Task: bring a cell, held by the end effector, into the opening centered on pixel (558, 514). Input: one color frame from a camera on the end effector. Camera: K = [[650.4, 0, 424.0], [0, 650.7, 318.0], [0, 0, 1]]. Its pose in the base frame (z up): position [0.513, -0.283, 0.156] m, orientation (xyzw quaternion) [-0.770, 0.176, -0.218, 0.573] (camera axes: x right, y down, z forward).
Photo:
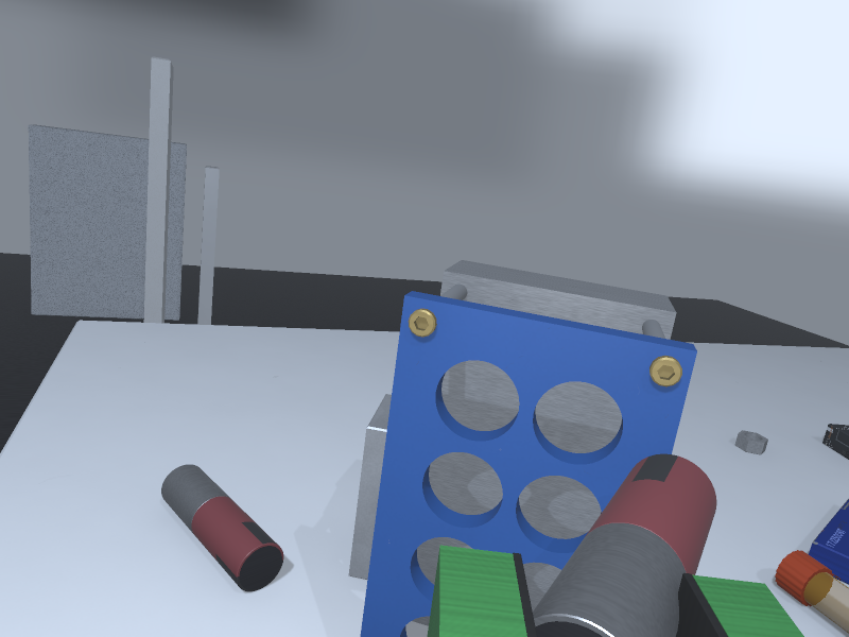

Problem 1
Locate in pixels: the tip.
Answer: (670, 494)
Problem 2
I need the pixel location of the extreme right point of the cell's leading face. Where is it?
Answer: (717, 501)
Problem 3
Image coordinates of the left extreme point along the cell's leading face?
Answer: (626, 488)
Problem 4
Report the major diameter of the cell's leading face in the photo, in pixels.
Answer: 94 px
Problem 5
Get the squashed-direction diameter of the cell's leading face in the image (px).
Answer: 78 px
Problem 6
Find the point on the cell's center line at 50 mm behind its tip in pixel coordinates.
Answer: (607, 621)
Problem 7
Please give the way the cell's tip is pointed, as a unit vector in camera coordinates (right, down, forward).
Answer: [0.51, -0.14, 0.85]
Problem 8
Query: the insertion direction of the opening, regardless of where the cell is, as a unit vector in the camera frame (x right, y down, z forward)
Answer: [0.25, -0.21, 0.94]
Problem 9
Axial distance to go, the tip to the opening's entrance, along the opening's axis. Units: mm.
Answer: 10 mm
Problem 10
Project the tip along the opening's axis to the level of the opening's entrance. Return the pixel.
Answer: (665, 474)
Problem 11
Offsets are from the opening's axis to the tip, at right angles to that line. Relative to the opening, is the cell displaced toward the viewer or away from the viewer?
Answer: Toward the viewer
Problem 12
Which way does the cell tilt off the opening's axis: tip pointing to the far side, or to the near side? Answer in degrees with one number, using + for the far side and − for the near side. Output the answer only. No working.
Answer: +4.1
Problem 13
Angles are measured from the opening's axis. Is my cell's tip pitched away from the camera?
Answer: Yes.
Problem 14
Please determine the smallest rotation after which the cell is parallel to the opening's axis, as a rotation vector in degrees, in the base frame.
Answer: [0, 0, 16]
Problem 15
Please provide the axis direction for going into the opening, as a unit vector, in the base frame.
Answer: [0.73, 0.69, 0.00]
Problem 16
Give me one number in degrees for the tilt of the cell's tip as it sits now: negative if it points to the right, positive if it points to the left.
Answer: -15.4°
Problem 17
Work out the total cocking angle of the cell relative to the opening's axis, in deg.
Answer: 15.9 degrees
